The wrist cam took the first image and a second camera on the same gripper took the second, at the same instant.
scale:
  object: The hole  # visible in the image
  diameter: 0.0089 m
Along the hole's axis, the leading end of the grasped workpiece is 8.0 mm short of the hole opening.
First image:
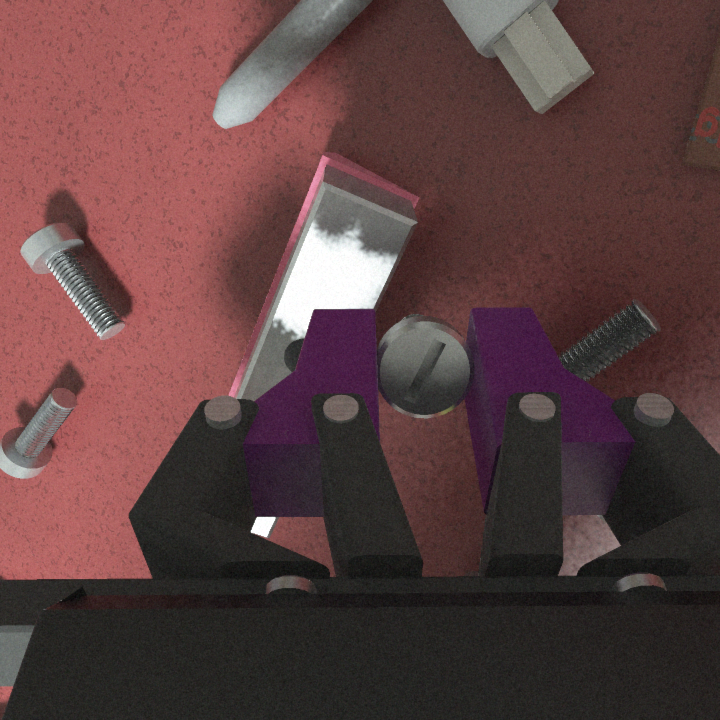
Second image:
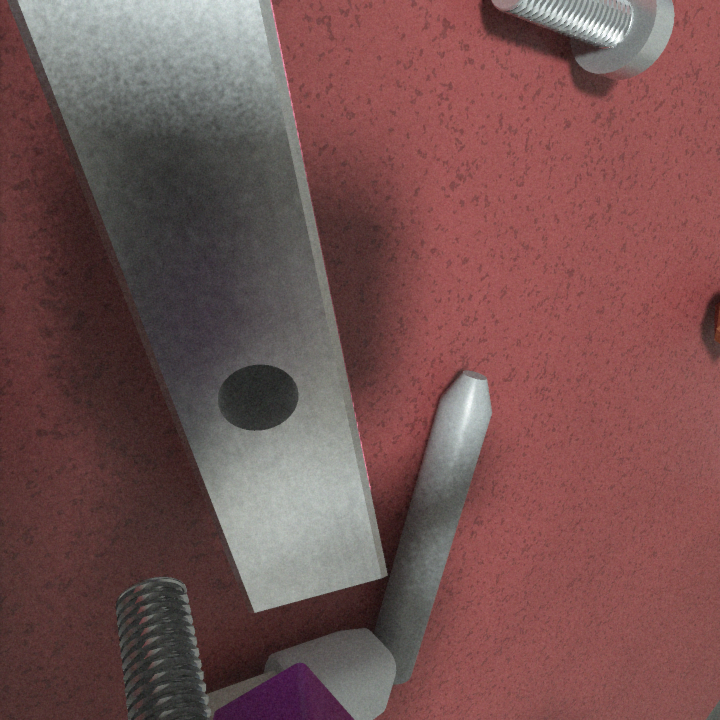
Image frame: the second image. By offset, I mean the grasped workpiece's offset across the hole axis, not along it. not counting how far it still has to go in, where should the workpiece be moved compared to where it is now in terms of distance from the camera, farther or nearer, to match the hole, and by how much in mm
nearer, 21.1 mm

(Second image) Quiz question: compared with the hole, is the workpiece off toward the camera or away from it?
Away from it

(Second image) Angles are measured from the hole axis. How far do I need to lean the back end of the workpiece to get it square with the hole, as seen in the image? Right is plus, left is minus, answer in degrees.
-10°

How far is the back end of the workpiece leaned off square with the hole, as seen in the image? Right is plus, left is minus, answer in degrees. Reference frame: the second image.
10°

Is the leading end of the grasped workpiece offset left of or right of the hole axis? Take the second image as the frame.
Left

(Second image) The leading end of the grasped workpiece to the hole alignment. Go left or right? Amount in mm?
12.0 mm right

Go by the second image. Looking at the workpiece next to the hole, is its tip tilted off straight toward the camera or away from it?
Its tip is tilted off toward the camera.

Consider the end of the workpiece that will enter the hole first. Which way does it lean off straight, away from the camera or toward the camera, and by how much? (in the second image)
Toward the camera, 9°
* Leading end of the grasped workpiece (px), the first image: [415, 333]
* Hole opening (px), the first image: [304, 357]
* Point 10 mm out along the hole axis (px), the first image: [301, 379]
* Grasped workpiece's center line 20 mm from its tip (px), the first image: [420, 355]
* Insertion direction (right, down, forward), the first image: [-0.01, -0.44, 0.90]
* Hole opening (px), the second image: [258, 398]
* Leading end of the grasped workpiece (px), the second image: [151, 596]
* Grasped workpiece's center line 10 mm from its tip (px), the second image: [164, 680]
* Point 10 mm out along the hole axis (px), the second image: [266, 456]
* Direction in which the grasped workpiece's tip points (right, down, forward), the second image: [-0.34, -0.63, 0.69]
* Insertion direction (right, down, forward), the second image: [-0.20, -0.52, 0.83]
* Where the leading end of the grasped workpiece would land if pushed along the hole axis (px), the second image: [154, 543]
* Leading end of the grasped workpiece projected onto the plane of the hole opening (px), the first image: [412, 317]

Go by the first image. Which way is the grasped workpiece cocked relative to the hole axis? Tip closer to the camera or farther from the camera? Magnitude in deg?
13 degrees farther

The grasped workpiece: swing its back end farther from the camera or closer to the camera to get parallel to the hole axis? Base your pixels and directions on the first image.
Farther
